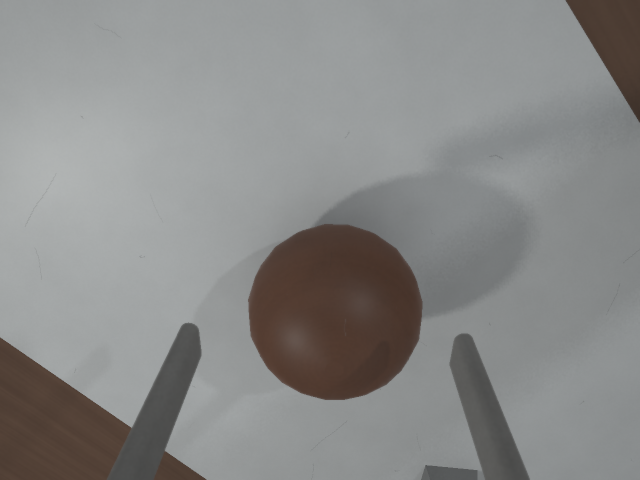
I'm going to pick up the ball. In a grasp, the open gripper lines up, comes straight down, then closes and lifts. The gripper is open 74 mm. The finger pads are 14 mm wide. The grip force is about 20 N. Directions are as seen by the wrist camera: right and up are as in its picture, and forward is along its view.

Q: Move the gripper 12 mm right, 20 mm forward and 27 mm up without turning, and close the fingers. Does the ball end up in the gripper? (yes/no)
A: no

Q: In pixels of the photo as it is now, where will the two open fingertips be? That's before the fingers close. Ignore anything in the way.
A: (252, 247) and (469, 254)
